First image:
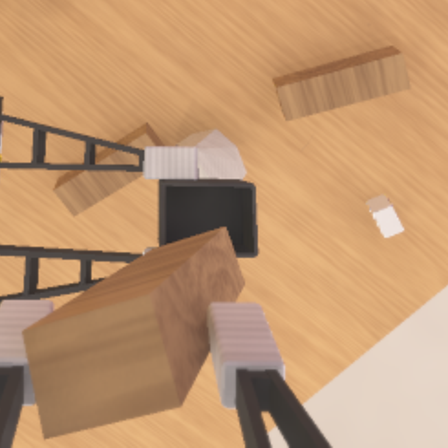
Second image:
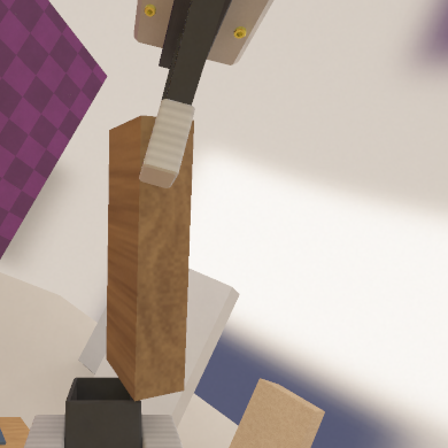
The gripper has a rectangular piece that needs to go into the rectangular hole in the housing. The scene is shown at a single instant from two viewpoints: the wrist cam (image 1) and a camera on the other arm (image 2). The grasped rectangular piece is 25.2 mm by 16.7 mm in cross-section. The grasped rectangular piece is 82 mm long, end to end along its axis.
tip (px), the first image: (197, 265)
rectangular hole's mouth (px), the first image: (209, 219)
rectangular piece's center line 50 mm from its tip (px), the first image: (150, 312)
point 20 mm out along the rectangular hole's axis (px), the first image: (218, 227)
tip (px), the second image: (141, 373)
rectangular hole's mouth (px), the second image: (103, 387)
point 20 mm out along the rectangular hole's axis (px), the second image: (103, 327)
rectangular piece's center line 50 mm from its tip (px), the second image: (145, 225)
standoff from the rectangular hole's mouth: 5.6 mm
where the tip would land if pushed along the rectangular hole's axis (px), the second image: (142, 391)
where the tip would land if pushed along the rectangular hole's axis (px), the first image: (195, 261)
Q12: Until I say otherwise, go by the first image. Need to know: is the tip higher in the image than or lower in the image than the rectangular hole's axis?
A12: lower
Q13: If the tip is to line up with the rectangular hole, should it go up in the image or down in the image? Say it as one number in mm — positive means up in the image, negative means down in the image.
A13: 12.9
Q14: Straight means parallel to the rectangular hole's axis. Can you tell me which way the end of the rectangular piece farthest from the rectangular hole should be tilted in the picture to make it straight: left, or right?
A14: Right
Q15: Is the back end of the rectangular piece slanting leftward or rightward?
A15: It slants leftward.
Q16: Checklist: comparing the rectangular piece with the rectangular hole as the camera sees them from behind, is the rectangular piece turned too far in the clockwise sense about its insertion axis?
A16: No
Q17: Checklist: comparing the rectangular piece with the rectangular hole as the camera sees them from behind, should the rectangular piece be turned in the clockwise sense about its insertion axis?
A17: Yes
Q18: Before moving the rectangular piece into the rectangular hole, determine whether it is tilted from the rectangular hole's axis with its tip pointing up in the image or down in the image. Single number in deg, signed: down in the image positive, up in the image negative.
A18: 0
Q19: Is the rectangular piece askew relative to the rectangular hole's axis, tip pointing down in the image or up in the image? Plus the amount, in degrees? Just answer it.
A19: 0°
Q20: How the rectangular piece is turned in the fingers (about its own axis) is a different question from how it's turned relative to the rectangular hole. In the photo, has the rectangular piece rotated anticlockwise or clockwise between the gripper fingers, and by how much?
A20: It has rotated 19° anticlockwise between the fingers.
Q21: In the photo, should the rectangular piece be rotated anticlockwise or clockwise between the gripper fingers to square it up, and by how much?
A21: It should be rotated 19° clockwise between the fingers.
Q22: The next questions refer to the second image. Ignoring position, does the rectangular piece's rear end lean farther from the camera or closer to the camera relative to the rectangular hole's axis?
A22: closer
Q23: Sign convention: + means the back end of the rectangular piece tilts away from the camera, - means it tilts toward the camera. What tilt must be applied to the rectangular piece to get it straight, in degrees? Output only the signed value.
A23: +19
